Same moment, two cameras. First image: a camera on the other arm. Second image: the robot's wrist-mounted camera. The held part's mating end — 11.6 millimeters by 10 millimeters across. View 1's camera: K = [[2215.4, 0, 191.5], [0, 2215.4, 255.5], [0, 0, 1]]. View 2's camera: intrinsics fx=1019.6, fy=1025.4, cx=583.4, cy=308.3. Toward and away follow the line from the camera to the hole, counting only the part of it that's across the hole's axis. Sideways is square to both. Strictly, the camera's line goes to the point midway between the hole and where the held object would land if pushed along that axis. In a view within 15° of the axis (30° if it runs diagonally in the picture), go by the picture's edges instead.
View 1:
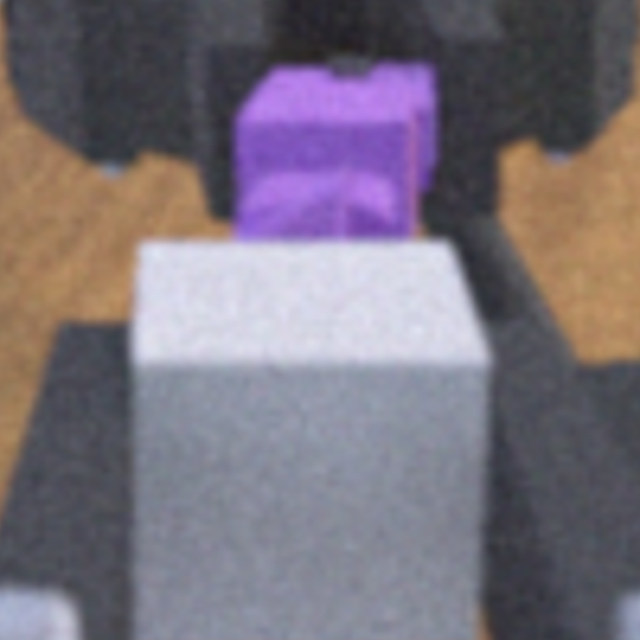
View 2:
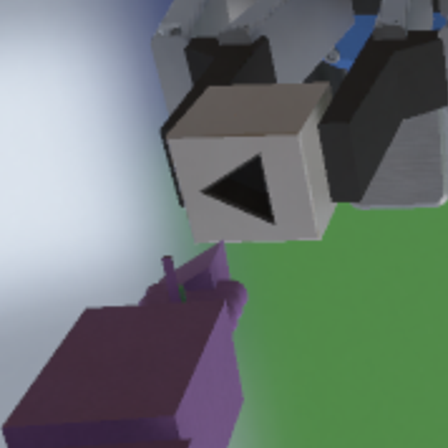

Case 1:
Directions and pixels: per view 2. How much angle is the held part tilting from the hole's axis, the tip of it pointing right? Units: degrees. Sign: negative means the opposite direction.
-2

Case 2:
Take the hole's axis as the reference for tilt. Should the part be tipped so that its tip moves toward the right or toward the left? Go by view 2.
Its tip should move toward the right.

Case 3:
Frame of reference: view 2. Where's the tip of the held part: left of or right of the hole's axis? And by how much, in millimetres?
right, 1.9 mm

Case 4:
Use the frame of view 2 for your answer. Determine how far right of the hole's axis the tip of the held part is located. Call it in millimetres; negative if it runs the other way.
1.9

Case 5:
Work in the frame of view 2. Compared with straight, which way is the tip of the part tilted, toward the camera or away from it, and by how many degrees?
Away from the camera, 9°

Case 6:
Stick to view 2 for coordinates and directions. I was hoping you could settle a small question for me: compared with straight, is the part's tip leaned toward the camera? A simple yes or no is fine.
No

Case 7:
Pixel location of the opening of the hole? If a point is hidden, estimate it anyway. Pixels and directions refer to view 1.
[292, 371]

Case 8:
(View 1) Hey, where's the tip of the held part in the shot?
[305, 250]

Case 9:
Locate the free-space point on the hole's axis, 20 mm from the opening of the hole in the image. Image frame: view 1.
[282, 284]

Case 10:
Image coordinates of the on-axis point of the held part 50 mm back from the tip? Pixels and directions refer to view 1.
[339, 151]

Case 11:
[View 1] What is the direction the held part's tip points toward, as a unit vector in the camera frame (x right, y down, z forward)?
[-0.12, 0.22, -0.97]

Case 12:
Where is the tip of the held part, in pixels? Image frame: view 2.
[207, 274]

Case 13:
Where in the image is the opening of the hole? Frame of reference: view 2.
[245, 190]

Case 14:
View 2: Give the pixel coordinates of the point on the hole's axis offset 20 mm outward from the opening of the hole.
[209, 246]

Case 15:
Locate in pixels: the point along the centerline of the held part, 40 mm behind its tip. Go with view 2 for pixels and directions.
[135, 419]

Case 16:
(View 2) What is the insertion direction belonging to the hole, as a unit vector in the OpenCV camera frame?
[0.00, -0.54, 0.84]

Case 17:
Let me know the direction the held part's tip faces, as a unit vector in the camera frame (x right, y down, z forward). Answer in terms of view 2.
[-0.12, -0.44, 0.89]

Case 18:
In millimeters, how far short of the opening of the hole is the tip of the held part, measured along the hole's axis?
28.4 mm

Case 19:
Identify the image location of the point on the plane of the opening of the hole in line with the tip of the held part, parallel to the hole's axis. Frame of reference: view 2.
[258, 190]

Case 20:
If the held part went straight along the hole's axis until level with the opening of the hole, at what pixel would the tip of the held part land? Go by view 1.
[323, 369]

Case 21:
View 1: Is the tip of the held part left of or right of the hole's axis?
right

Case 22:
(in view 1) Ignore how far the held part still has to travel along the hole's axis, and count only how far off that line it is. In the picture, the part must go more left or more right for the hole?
More left

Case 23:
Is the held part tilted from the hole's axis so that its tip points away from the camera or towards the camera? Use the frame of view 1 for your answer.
towards
